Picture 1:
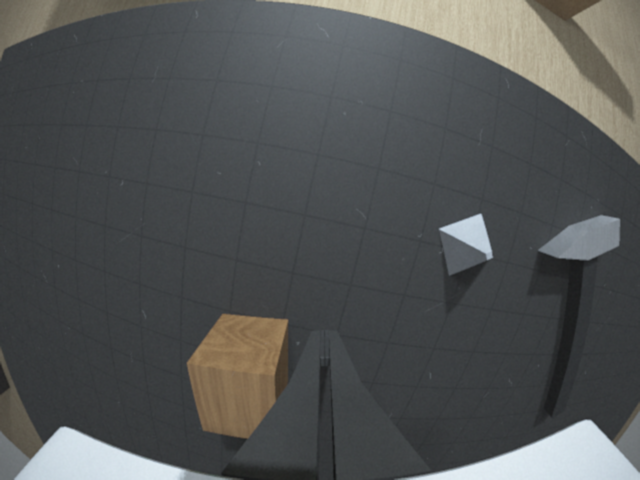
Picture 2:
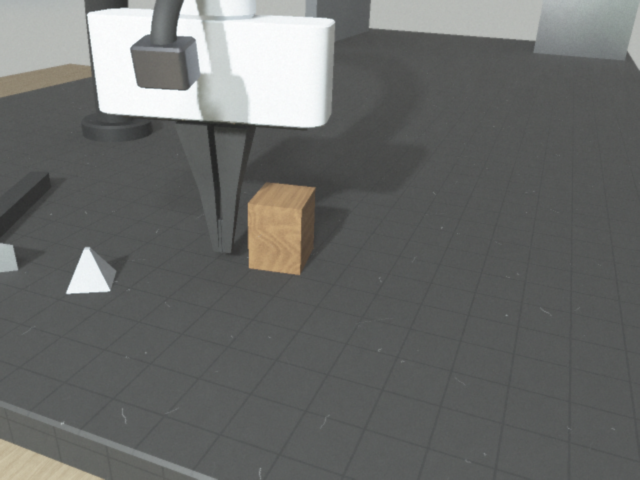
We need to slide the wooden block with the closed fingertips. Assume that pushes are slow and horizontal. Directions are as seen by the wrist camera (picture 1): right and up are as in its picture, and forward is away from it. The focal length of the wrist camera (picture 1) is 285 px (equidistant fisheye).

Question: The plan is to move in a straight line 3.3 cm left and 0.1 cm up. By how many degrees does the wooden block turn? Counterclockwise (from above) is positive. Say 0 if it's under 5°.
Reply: 30

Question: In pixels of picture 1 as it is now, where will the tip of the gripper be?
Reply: [267, 331]

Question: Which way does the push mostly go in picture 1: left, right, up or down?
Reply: left

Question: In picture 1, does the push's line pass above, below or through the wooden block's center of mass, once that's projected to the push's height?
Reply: Above it
